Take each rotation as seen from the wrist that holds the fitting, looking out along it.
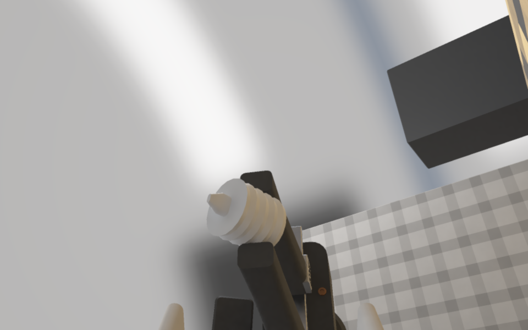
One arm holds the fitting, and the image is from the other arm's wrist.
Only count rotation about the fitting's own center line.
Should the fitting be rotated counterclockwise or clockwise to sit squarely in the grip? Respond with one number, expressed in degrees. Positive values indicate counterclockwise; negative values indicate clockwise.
-17
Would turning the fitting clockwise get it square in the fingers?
Yes
